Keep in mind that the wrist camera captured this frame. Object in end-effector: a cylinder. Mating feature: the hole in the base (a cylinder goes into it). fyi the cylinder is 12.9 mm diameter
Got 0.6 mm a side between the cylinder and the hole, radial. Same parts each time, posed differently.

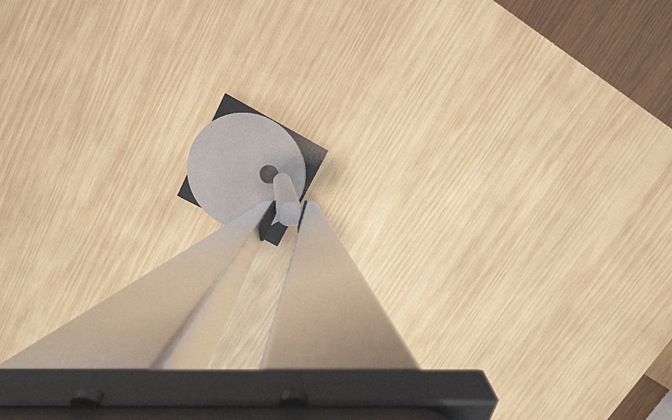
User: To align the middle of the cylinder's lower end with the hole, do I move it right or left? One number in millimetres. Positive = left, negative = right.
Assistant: +10.6

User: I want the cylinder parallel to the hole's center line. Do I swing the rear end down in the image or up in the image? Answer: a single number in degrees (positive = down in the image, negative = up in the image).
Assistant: -12

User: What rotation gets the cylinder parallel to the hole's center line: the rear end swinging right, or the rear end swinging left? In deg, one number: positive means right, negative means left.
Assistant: -12

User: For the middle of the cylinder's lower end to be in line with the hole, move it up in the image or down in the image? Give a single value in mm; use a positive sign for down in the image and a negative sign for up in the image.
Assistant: -5.0
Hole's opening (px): x=269, y=174
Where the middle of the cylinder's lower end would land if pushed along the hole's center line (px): x=283, y=181

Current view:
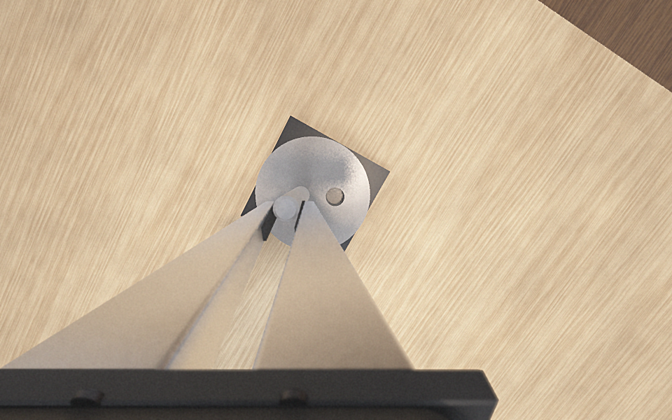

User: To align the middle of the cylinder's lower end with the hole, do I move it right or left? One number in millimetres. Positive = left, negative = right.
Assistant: -25.4

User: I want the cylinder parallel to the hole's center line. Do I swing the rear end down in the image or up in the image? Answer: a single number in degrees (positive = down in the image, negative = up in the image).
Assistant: -1

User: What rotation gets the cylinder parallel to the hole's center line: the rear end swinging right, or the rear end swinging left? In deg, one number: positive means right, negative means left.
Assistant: -1

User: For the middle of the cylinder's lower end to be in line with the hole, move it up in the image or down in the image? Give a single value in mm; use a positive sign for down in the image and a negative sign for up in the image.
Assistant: +1.8
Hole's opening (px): x=335, y=196
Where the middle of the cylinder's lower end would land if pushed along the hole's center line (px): x=301, y=194

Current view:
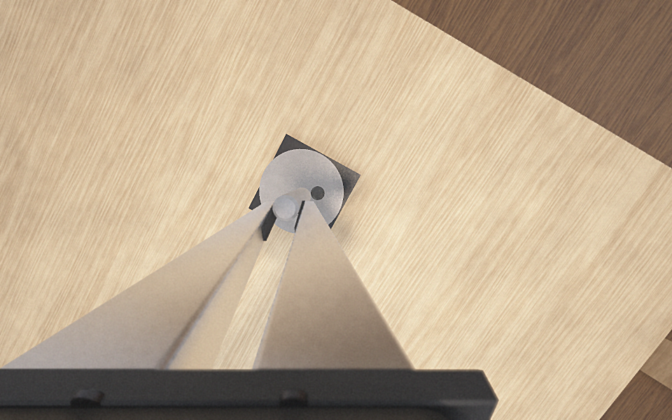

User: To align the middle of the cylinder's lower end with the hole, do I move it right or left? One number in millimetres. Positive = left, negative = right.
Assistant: -4.0

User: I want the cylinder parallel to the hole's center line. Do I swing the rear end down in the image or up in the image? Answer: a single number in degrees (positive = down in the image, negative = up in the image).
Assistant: -3

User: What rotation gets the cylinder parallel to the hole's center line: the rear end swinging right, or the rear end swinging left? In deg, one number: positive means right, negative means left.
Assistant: -2

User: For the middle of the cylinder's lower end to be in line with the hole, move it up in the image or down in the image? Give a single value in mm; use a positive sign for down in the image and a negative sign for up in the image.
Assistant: +0.1
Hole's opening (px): x=317, y=193
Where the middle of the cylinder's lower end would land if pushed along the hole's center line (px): x=313, y=193

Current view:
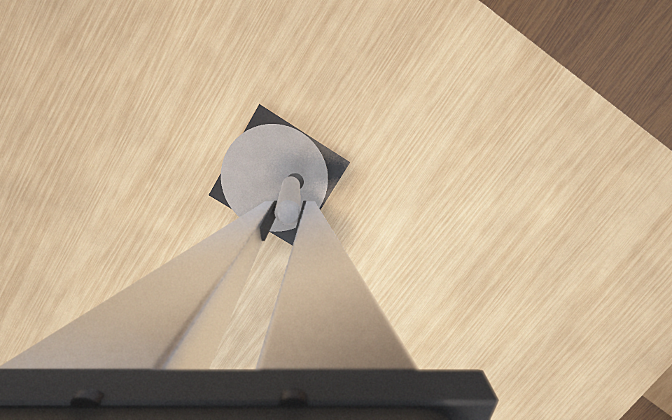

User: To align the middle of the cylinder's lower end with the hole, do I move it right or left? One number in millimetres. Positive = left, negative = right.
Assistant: -0.2

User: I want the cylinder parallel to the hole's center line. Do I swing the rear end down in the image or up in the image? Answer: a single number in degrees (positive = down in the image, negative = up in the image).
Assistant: -9

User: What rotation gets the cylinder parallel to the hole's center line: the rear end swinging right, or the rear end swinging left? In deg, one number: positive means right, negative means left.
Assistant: -8

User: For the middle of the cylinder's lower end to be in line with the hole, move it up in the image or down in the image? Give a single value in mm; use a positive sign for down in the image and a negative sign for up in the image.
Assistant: -1.5
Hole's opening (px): x=295, y=181
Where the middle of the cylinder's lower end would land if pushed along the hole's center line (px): x=294, y=183

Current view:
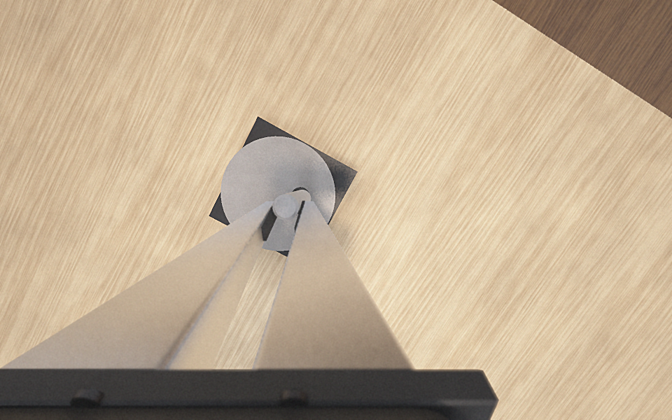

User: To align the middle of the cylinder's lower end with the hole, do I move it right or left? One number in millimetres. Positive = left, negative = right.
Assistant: +1.8

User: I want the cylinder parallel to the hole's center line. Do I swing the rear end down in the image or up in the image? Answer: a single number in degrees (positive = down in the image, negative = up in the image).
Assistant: 0

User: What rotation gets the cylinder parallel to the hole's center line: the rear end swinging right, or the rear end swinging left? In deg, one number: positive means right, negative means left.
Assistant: 0

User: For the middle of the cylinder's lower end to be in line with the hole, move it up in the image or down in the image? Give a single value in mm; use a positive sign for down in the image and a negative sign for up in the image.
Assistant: -1.3
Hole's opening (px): x=300, y=196
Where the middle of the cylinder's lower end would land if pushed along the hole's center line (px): x=302, y=198

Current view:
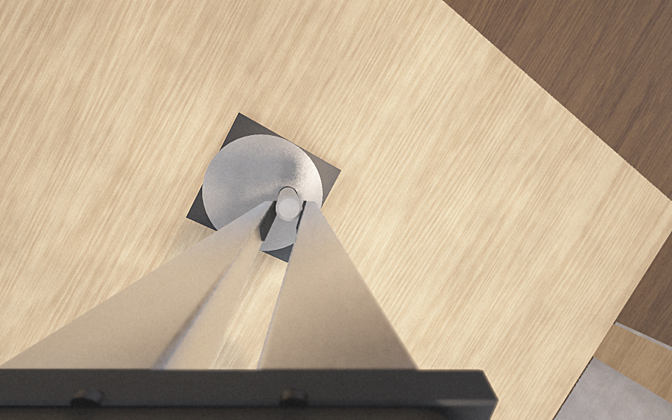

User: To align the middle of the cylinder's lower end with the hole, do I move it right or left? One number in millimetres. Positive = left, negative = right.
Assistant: -0.1

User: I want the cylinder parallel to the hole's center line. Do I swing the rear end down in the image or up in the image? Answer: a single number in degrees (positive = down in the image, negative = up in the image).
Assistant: 0

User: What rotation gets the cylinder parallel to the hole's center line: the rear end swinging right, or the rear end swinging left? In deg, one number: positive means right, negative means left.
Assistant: 0

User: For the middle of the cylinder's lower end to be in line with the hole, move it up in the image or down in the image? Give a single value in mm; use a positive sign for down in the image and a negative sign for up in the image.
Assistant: 0.0
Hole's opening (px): x=288, y=195
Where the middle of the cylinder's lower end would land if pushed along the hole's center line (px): x=287, y=195

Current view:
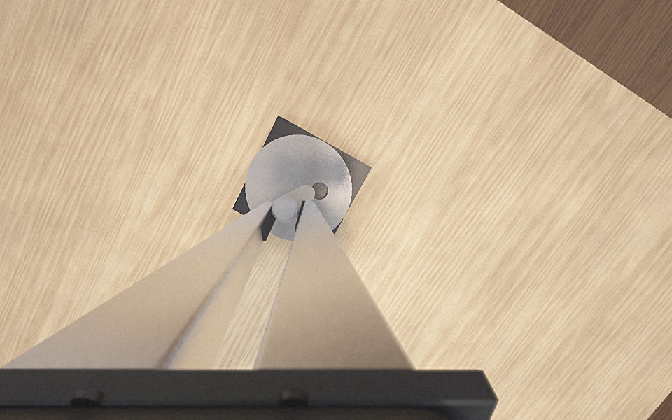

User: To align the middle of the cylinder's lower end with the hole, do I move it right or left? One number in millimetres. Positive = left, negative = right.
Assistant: -8.6

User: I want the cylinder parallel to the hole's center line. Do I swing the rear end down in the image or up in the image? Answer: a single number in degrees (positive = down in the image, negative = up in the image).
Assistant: -2

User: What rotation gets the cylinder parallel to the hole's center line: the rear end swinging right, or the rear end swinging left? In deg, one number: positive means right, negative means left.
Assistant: +3

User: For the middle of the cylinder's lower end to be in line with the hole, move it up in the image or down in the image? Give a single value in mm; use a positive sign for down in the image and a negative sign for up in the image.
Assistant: -0.5
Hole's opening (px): x=319, y=190
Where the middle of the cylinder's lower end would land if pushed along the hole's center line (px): x=308, y=191

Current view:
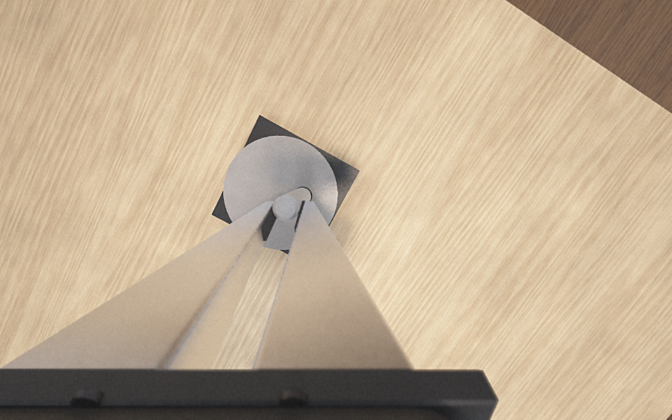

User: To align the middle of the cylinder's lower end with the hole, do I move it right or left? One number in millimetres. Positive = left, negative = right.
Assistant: 0.0

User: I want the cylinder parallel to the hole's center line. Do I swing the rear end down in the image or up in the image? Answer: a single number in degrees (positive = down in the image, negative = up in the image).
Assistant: 0

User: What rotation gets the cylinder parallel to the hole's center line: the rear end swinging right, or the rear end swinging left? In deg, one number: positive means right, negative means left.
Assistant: 0

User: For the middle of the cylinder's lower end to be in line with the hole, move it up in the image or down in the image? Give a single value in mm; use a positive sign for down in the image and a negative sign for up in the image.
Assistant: 0.0
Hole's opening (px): x=302, y=195
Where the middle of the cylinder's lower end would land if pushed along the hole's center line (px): x=302, y=195
